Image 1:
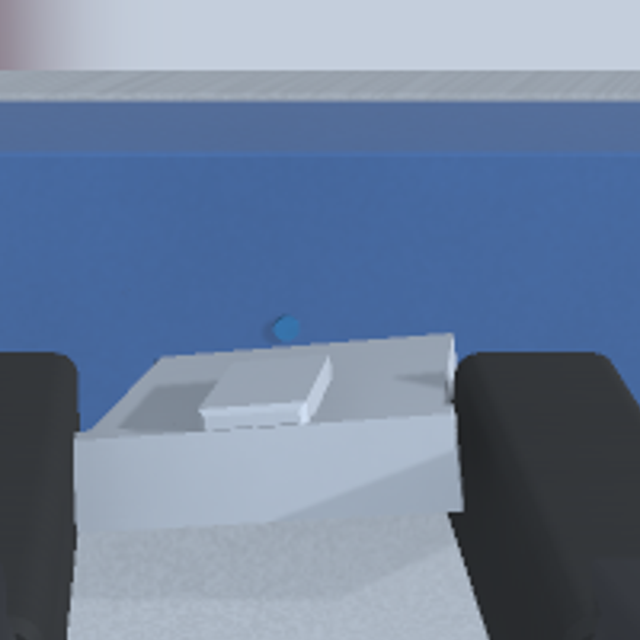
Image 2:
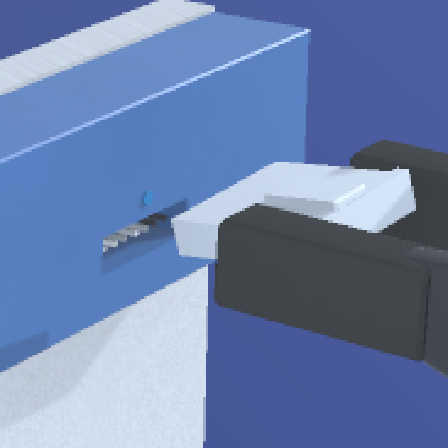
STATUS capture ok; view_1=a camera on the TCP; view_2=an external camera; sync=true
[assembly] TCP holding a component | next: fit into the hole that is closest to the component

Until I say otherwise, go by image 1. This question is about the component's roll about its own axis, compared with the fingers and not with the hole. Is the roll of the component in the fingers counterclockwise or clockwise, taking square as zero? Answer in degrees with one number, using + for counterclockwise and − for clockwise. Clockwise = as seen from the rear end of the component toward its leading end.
8
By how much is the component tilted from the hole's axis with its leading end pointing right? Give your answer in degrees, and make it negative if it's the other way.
10
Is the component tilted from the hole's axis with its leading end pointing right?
Yes
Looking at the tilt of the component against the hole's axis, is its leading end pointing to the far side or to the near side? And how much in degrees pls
12° to the far side
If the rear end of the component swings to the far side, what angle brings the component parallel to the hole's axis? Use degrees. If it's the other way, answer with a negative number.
12
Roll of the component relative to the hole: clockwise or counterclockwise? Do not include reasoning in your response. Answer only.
Counterclockwise
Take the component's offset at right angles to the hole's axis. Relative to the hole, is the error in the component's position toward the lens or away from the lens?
Toward the lens
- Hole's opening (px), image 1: [284, 390]
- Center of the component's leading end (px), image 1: [308, 379]
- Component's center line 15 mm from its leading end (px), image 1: [278, 437]
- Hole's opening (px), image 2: [145, 236]
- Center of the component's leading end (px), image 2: [227, 207]
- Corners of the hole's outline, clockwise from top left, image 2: [102, 238], [187, 197], [186, 233], [101, 275]
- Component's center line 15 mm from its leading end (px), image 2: [311, 216]
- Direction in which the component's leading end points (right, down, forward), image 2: [-0.64, -0.11, 0.76]
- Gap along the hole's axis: 12.3 mm
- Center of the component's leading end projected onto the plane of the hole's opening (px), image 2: [149, 189]
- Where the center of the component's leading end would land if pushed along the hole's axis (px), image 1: [295, 315]
